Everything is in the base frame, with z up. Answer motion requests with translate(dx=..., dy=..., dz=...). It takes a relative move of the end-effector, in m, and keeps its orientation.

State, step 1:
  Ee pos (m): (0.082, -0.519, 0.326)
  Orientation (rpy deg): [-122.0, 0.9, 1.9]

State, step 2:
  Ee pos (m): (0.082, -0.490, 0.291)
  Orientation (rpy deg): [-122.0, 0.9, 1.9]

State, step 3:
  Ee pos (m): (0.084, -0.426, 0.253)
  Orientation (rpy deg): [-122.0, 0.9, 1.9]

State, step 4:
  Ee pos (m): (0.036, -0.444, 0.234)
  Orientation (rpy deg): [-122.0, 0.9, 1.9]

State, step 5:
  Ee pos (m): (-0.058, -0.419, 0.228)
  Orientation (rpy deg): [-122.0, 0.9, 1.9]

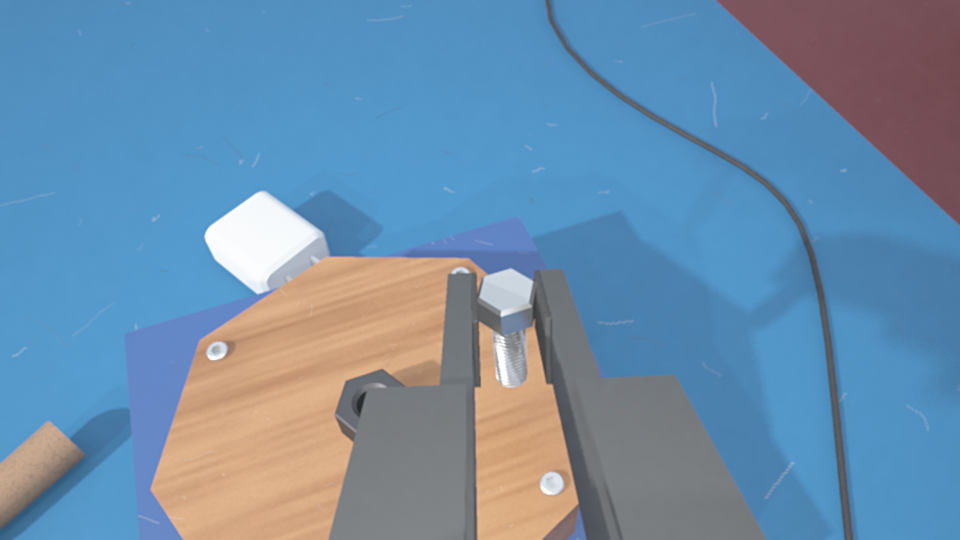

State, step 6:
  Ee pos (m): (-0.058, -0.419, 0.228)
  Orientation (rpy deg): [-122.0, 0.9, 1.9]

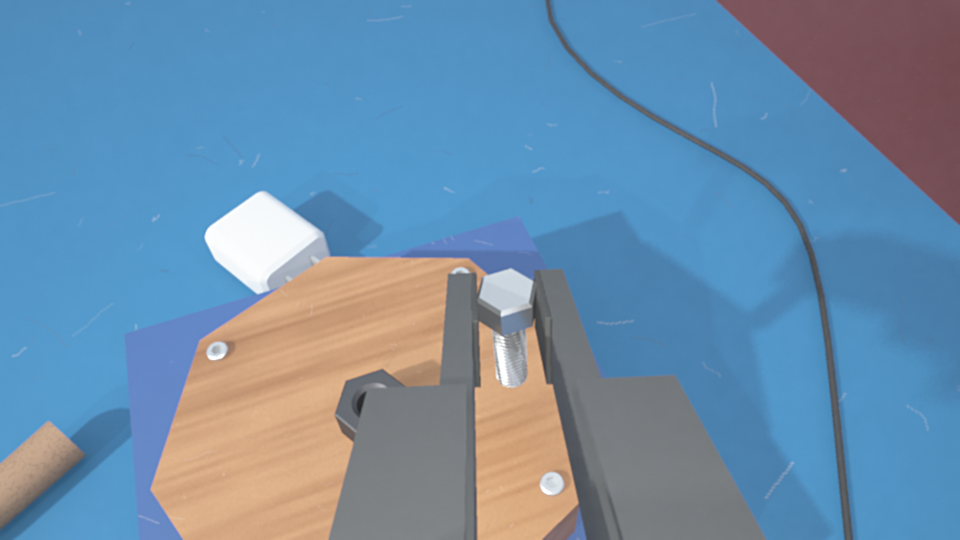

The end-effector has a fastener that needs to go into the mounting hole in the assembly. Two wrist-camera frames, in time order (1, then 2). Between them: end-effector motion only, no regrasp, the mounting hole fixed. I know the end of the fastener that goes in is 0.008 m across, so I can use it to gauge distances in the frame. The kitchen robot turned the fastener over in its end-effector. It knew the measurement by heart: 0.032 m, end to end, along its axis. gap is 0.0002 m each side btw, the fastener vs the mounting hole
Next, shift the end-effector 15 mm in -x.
translate(dx=-0.015, dy=0.000, dz=0.000)
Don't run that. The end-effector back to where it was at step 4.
translate(dx=0.094, dy=-0.025, dz=0.006)
